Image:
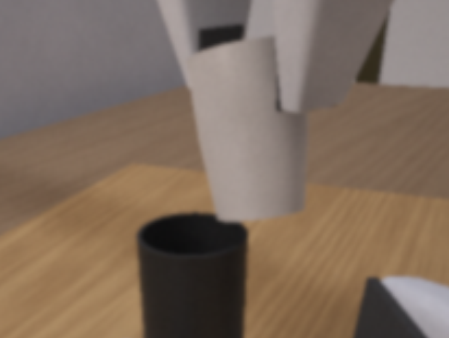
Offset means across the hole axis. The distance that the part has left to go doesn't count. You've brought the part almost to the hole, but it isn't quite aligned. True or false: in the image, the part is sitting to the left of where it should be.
False
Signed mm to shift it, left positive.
18.6 mm
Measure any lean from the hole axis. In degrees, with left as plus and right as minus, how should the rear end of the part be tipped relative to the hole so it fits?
-7°
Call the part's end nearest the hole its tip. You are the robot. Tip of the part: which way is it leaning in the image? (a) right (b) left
a
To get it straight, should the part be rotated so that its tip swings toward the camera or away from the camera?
Away from the camera
